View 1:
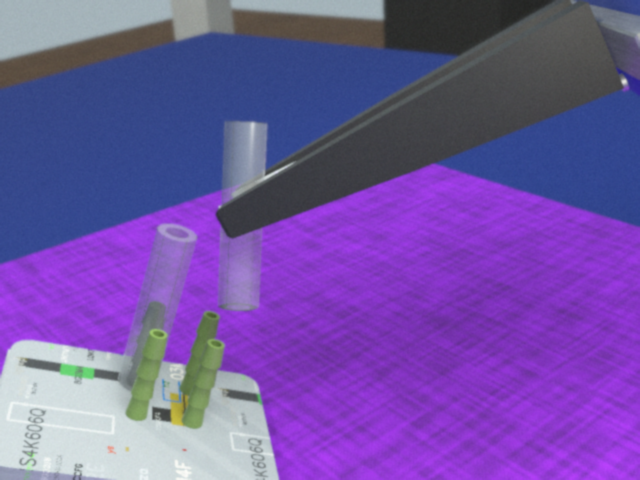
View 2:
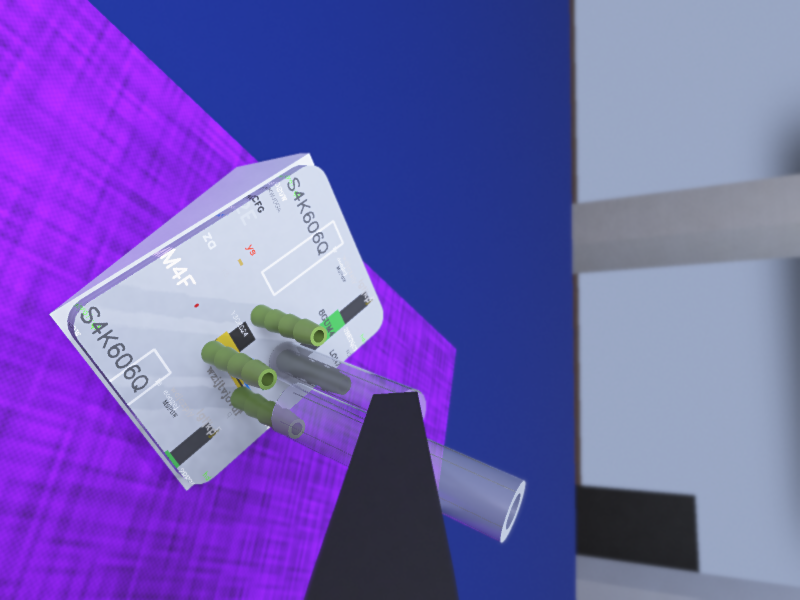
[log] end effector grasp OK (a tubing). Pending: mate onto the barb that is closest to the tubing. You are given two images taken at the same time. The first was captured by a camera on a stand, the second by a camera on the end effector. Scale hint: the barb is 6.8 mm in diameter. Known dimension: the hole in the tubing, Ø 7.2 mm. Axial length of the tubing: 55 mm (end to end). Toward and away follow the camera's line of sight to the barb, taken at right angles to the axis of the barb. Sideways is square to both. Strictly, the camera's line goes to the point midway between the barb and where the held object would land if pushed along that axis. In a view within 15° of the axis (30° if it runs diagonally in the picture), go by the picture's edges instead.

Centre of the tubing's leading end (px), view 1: x=238, y=307
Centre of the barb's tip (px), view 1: x=216, y=343
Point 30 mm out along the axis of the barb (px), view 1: x=243, y=256
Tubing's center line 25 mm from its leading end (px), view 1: x=241, y=224
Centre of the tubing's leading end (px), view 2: x=288, y=407
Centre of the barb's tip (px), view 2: x=267, y=379
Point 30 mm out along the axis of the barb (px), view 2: x=343, y=416
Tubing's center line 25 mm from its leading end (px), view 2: x=380, y=450
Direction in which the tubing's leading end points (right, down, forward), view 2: [-0.86, -0.28, 0.42]
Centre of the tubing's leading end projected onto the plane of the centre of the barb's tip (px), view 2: x=259, y=392
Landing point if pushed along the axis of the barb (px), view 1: x=226, y=343
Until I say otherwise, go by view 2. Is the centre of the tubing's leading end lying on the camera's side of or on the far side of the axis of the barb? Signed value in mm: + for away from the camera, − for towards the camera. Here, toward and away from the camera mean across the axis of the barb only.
0
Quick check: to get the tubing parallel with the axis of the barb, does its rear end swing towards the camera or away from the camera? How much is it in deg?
20° towards
